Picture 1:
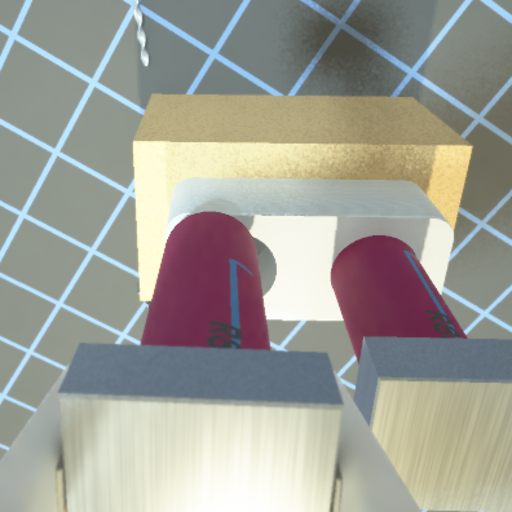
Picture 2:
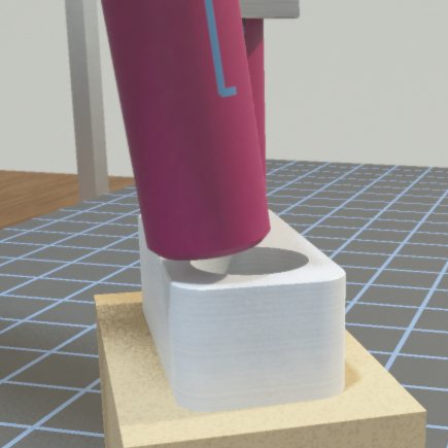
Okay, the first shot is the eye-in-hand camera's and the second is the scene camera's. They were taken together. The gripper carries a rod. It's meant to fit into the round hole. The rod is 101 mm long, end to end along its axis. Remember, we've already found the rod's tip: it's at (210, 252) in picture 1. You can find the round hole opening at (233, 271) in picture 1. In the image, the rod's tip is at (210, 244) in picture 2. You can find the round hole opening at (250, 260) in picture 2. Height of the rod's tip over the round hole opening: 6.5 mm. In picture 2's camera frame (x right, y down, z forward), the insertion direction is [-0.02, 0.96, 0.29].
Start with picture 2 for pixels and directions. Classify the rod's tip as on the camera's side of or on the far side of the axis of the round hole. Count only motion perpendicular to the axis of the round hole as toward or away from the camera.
Camera's side
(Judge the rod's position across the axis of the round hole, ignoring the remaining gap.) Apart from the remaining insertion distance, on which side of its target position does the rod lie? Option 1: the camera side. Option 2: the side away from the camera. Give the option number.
1
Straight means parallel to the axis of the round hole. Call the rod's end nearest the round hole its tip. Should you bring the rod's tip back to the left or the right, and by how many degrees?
The left, 7°
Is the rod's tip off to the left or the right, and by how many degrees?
The right, 7°
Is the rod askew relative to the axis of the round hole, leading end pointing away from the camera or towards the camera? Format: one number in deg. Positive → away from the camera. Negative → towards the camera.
2
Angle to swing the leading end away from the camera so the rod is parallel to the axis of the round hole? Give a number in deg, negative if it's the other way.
-2
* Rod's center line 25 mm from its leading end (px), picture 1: (208, 287)
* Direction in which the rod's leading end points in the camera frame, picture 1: [0.04, -0.31, 0.95]
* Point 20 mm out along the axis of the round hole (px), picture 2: (248, 181)
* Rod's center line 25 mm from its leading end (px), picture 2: (193, 139)
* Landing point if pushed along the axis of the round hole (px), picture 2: (211, 270)
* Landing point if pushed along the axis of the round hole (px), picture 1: (210, 242)
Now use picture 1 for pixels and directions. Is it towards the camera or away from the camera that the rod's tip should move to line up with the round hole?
Away
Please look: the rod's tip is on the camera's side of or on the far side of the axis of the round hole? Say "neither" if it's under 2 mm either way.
Camera's side
